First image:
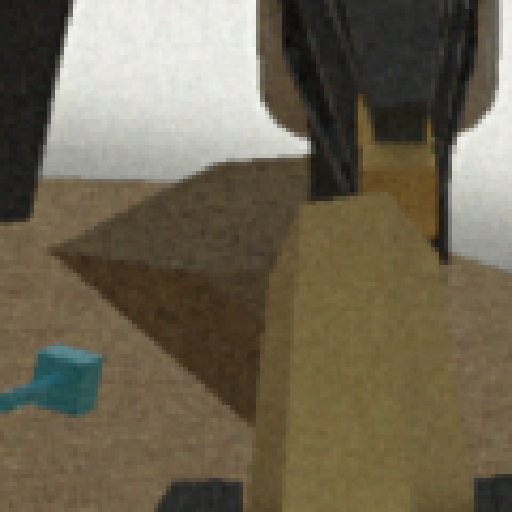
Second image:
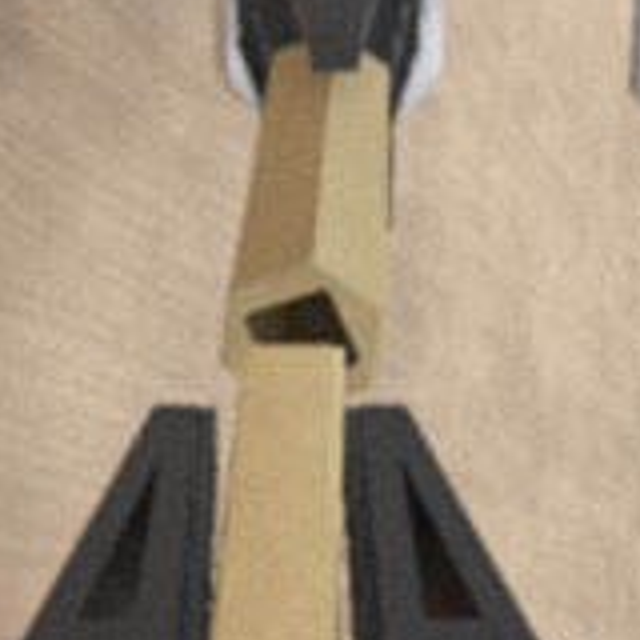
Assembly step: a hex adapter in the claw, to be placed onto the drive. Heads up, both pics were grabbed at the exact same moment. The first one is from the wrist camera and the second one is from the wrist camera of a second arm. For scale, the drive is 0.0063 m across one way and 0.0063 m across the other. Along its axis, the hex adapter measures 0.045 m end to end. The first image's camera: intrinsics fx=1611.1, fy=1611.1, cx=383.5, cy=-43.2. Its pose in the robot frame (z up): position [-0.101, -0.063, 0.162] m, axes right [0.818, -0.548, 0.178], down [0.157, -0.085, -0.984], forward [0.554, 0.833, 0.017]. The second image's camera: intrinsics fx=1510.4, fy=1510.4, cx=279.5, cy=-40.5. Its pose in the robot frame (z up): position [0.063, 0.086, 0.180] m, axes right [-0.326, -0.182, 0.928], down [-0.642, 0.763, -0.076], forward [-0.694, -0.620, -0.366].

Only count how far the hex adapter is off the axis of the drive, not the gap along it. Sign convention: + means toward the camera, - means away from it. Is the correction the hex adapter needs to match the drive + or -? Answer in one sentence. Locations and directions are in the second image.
The correction is +.
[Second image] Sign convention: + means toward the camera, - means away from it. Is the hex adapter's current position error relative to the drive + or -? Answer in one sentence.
The error is -.
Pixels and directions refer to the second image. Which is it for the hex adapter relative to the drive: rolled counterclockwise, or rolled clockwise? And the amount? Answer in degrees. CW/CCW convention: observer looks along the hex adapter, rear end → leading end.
23° clockwise
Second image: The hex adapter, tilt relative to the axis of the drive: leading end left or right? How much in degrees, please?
1° left
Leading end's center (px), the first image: (354, 264)
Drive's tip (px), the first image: (398, 202)
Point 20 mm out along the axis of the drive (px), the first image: (407, 318)
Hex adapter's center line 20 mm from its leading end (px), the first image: (356, 398)
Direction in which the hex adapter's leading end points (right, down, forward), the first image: [-0.03, -0.25, 0.97]
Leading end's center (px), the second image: (302, 339)
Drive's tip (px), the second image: (293, 389)
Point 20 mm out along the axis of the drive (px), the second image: (303, 236)
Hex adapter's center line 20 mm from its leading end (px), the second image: (315, 208)
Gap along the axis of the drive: 0.0117 m
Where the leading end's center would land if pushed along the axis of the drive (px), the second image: (295, 439)
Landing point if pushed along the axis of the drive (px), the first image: (353, 201)
